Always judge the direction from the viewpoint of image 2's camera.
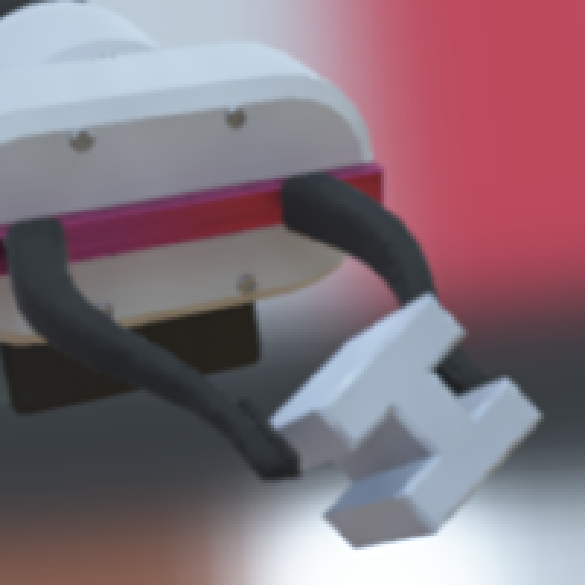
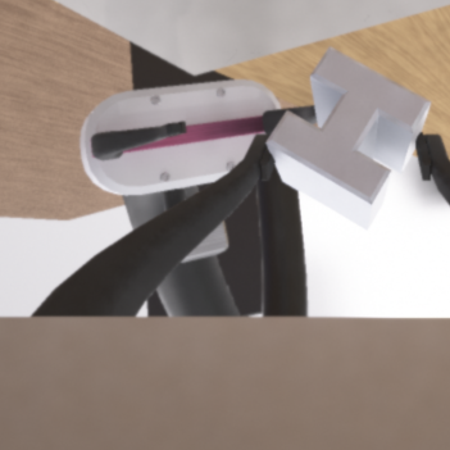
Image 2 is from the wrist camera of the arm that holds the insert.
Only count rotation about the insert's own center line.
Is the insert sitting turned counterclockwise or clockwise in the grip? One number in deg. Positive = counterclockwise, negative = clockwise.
-30
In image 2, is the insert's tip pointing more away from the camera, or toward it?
away
